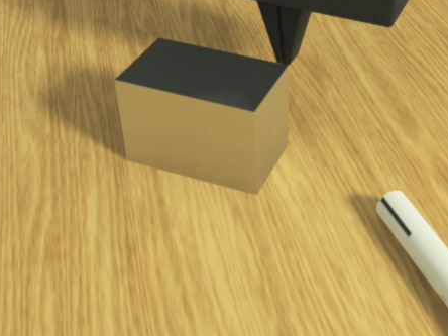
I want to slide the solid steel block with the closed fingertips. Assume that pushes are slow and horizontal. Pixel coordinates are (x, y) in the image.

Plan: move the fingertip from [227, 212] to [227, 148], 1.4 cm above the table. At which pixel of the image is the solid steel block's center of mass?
[206, 113]

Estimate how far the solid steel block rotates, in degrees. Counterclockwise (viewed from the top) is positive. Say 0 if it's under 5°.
17
